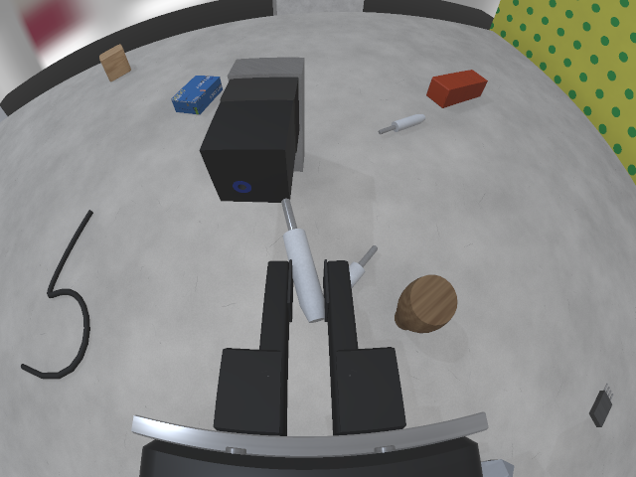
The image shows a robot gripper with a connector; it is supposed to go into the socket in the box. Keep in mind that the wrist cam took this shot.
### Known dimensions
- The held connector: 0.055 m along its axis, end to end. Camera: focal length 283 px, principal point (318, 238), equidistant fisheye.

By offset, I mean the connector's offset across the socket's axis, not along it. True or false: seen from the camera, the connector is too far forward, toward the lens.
True
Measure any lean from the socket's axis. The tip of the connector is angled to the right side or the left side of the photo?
It is angled to the left side.
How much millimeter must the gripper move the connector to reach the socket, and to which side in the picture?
21 mm to the left
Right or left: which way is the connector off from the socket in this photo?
It's off to the right.
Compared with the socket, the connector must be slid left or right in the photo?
Left
